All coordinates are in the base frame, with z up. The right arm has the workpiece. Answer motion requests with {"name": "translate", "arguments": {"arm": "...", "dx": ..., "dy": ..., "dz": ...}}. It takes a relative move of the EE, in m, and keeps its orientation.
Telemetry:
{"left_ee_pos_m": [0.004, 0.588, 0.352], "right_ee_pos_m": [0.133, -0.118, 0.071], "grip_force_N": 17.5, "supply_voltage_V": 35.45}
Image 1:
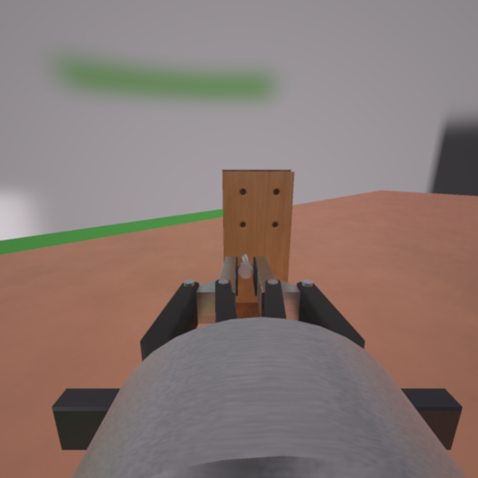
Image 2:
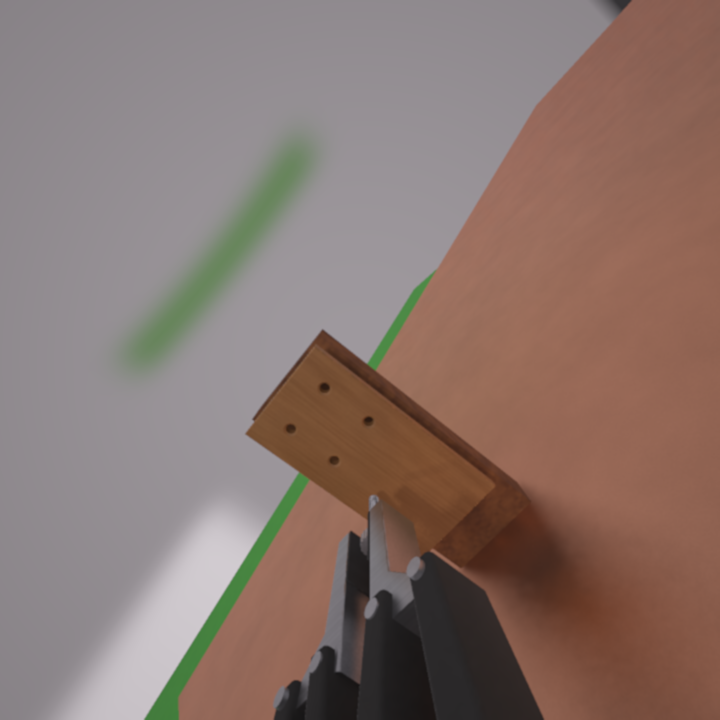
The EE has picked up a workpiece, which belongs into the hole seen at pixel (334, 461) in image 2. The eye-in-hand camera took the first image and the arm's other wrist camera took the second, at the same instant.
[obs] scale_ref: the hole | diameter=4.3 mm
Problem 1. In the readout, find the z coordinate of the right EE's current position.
0.071
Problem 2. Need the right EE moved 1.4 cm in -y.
{"name": "translate", "arguments": {"arm": "right", "dx": 0.000, "dy": -0.014, "dz": 0.000}}
